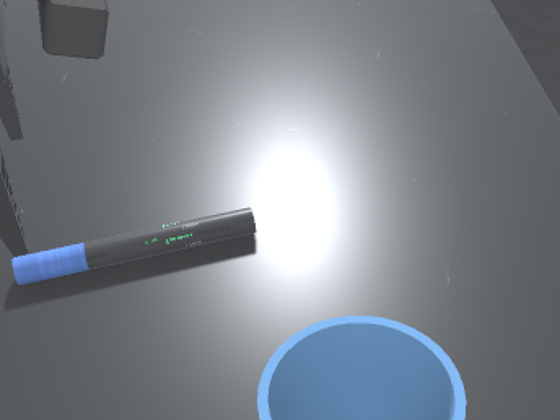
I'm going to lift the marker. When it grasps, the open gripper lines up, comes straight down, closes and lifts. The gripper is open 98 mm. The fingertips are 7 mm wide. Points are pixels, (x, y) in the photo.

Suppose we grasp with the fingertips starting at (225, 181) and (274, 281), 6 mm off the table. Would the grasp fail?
No.
